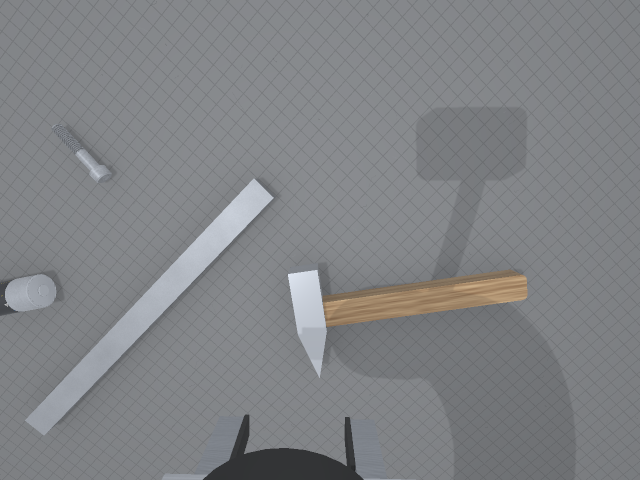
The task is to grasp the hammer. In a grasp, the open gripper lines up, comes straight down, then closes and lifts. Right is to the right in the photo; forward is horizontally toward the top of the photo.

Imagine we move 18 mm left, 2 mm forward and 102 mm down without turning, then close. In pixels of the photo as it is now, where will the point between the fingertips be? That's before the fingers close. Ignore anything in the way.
[283, 332]

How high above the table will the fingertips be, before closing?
6 mm

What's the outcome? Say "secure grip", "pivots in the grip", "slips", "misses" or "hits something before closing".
hits something before closing

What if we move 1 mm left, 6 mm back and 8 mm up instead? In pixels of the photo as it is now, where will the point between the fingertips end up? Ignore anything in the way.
[294, 449]

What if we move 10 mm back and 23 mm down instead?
[300, 413]

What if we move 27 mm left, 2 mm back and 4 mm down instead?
[245, 424]
